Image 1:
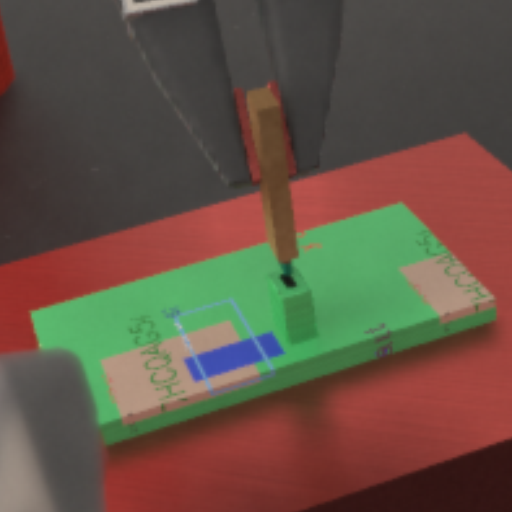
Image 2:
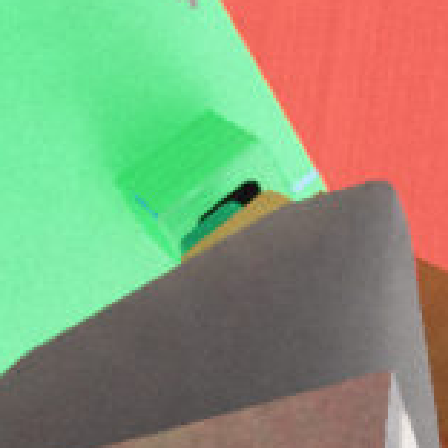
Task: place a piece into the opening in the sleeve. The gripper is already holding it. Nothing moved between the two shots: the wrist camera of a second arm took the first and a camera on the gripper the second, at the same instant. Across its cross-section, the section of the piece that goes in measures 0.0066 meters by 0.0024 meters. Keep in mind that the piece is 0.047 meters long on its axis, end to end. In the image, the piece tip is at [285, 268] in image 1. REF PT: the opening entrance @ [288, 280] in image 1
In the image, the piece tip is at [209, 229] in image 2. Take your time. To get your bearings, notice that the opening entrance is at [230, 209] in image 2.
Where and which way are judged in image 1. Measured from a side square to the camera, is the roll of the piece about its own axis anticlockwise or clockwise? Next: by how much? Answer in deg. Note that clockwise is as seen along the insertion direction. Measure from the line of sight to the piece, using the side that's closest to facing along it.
Unclear from this view: somewhere between 15° clockwise and 25° anticlockwise. A closer look or another angle would help.
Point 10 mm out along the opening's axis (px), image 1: [282, 245]
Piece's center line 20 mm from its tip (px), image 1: [276, 199]

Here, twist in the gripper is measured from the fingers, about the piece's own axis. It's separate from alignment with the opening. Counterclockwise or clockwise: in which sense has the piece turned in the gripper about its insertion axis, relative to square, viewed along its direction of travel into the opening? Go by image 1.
Counterclockwise
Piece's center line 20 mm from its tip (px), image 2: [323, 295]
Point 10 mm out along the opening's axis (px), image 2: [274, 242]
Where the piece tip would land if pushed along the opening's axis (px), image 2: [202, 223]

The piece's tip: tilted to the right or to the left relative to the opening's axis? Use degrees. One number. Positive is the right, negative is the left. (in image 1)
-1

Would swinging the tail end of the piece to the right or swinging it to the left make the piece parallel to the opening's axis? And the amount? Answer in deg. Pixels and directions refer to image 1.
1° left

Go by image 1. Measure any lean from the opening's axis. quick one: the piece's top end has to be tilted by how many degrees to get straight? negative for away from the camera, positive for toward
-5°

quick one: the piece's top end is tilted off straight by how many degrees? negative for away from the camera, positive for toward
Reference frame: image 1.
+5°
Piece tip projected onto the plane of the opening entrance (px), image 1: [286, 274]

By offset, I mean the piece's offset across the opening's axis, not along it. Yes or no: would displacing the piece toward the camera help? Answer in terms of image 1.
Yes

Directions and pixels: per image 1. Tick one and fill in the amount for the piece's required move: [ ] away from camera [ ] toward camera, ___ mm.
Toward camera, 2.8 mm
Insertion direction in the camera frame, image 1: [0.15, 0.90, 0.40]

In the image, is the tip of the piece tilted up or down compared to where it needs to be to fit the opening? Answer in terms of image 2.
down

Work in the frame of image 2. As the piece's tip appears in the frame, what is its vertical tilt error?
Tip tilted down
